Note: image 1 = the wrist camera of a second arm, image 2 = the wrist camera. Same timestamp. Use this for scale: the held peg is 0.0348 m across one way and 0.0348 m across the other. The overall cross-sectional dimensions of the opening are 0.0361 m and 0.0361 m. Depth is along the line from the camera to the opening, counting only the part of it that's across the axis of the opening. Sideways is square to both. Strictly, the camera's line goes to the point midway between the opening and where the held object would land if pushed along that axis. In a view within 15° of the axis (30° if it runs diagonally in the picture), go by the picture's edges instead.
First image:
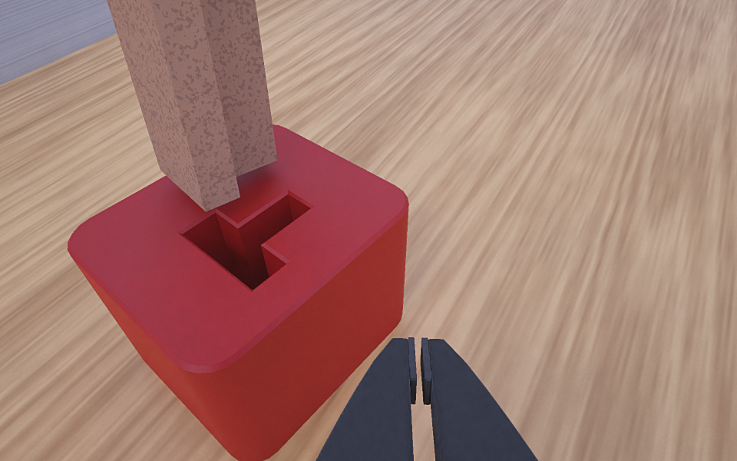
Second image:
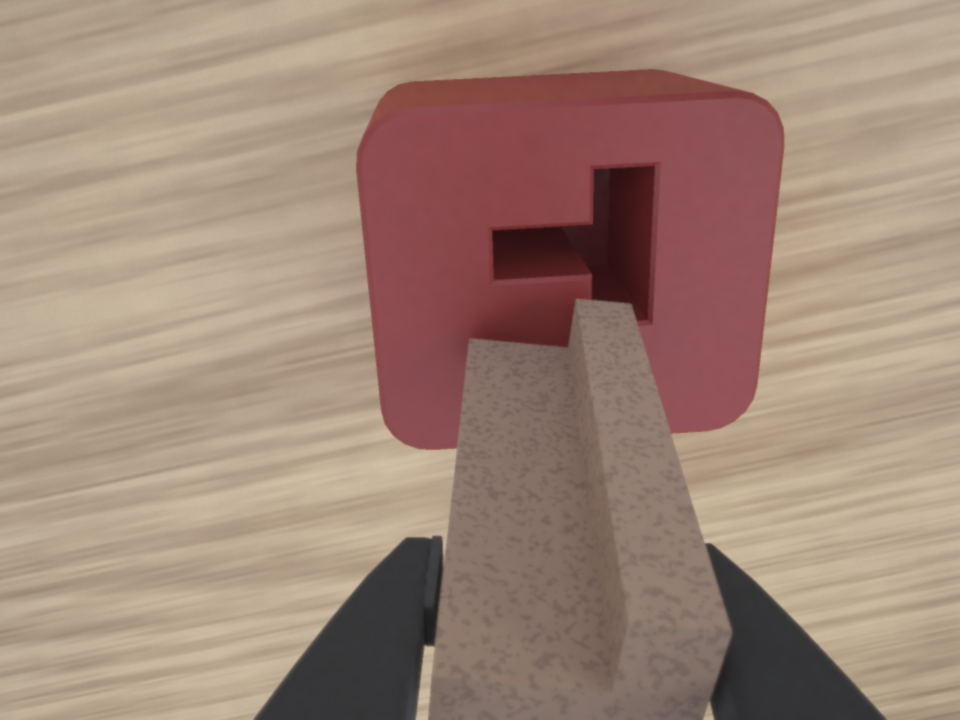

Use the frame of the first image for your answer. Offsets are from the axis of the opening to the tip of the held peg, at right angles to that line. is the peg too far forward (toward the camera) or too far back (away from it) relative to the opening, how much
too far back, 25 mm
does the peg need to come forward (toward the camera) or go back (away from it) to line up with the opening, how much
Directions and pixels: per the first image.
forward, 25 mm
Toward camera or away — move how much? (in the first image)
25 mm toward the camera.
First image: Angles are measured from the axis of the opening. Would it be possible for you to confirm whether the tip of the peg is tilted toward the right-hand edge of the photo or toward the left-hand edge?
It is tilted toward the left-hand edge.
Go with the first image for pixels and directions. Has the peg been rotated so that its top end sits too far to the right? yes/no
yes
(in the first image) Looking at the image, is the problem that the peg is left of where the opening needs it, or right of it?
It's left of it.
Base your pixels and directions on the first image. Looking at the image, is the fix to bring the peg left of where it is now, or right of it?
The fix is to bring it right.
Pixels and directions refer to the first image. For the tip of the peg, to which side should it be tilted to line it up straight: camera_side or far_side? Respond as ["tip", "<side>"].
["tip", "far_side"]
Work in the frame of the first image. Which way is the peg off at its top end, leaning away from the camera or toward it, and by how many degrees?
Away from the camera, 7°
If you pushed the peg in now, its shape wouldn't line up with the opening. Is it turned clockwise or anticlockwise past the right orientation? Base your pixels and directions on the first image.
It's turned clockwise past it.
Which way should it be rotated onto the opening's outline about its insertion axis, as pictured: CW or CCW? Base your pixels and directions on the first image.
CCW
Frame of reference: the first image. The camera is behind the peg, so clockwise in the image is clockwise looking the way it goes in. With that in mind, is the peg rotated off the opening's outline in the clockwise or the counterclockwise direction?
It's rotated off in the clockwise direction.
